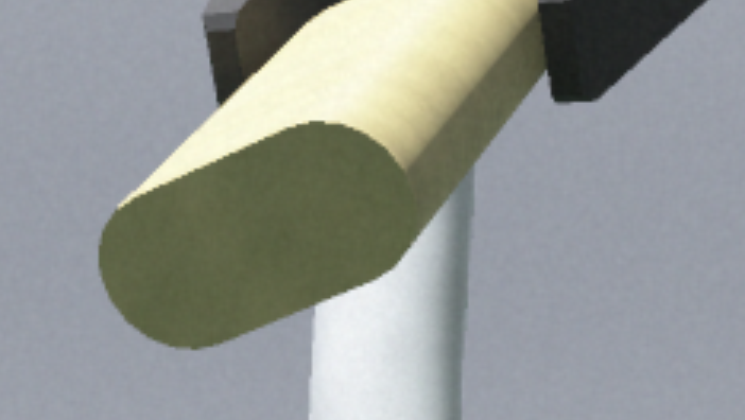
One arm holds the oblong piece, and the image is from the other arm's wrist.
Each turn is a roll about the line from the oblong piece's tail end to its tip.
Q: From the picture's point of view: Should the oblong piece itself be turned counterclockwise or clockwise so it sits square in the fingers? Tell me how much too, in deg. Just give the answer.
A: 21 deg clockwise

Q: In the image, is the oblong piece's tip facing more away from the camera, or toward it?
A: toward
